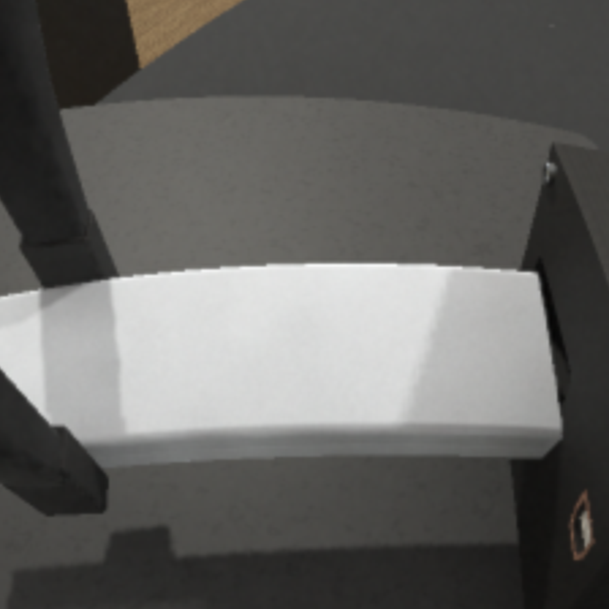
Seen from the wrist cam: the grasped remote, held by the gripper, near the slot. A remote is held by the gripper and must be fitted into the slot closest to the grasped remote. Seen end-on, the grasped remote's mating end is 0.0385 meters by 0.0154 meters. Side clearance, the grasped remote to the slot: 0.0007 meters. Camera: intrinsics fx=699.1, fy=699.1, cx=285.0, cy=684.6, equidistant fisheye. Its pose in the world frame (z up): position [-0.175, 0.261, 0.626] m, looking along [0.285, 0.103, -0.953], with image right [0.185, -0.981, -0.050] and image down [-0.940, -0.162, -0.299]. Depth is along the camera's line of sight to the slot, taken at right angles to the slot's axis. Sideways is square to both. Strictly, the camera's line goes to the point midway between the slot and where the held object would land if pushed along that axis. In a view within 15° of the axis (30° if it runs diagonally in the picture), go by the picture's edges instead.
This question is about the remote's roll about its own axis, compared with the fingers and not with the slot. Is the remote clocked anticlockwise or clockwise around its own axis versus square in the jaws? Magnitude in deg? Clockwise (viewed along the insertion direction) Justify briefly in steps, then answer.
Across its leading end, its midline runs from [527, 287] to [550, 450]
Square in the fingers, that would run from [527, 287] to [550, 450]
So it's rolled about 0°
=> 0°
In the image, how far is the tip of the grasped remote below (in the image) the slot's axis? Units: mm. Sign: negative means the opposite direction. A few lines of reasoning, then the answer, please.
Leading end at [539, 364], slot at [545, 337]
Gap along the axis ≈ 1.6 mm
Pushed straight in, it lands at [547, 365]
Its miss has a component of 27.3 px toward the bottom of the picture
Scale that way ≈ 4.63 px/mm
Offset = 27.3 / 4.63 = 5.9 mm
=> 5.9
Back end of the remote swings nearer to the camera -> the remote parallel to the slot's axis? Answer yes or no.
no
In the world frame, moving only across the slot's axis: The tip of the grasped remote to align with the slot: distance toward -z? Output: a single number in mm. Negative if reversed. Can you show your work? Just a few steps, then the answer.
Move toward the bottom of the picture ≈ -5.9 mm, along [-0.69, -0.09, -0.72]
Move further from the camera ≈ 2.3 mm, along [0.71, 0.09, -0.69]
z: -5.9 × -0.72 + 2.3 × -0.69 = 2.7 mm
=> -2.7
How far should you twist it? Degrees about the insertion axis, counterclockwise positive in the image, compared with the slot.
+17
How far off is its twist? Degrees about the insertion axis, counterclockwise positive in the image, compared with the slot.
-17
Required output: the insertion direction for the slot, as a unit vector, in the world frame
[0.13, -0.99, 0.00]
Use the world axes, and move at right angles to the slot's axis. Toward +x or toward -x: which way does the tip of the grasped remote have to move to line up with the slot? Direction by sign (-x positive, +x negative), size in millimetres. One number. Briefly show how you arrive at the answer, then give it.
Move toward the bottom of the picture ≈ -5.9 mm, along [-0.69, -0.09, -0.72]
Move further from the camera ≈ 2.3 mm, along [0.71, 0.09, -0.69]
x: -5.9 × -0.69 + 2.3 × 0.71 = 5.7 mm
=> -5.7
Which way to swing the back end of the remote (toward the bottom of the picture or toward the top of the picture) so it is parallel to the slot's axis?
up
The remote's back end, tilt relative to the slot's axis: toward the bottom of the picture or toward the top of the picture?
down
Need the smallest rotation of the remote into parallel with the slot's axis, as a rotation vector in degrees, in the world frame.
[-1, 0, -4]
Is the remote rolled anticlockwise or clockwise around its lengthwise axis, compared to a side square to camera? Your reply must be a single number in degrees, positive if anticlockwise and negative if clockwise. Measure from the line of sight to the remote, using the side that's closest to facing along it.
27
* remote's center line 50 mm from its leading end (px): [297, 358]
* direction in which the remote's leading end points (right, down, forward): [1.00, -0.02, -0.03]
